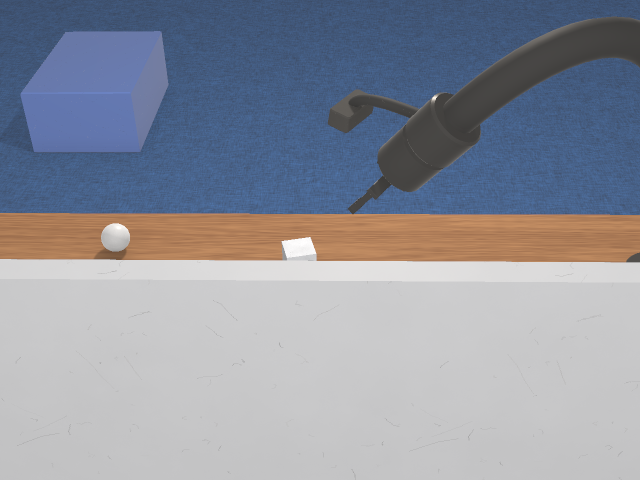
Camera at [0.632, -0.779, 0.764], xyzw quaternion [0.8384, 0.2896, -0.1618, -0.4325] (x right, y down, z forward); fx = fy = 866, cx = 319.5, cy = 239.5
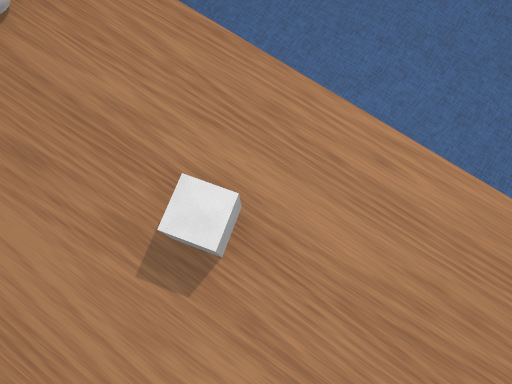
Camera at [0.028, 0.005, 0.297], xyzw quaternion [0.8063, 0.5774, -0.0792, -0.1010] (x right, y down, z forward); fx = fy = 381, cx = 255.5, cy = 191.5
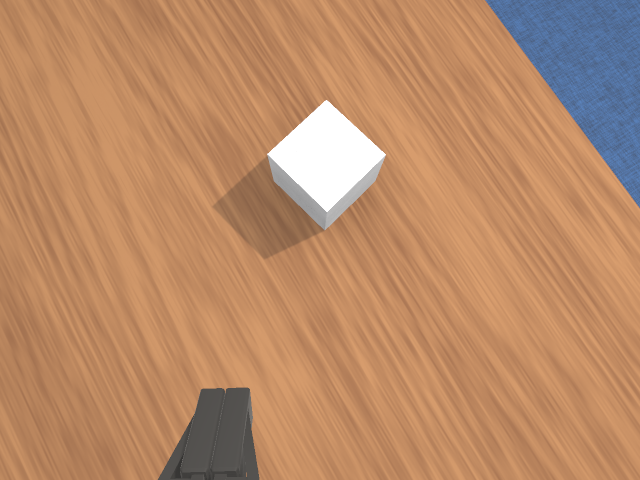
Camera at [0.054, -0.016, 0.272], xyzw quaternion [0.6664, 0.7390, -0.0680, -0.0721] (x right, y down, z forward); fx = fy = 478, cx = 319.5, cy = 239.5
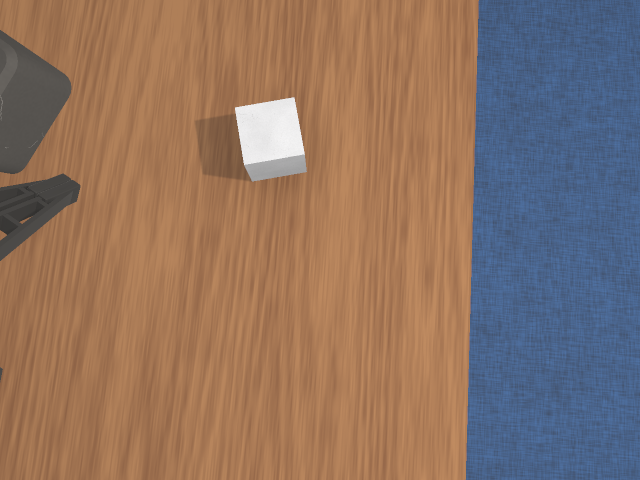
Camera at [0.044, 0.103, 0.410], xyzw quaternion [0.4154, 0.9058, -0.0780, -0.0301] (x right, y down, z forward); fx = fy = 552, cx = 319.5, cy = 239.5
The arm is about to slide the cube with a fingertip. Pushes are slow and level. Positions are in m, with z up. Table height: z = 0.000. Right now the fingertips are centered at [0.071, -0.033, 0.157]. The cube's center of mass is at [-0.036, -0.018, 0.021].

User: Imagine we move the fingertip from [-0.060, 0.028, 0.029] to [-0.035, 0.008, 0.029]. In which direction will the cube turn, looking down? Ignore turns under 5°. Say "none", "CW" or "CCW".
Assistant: CW
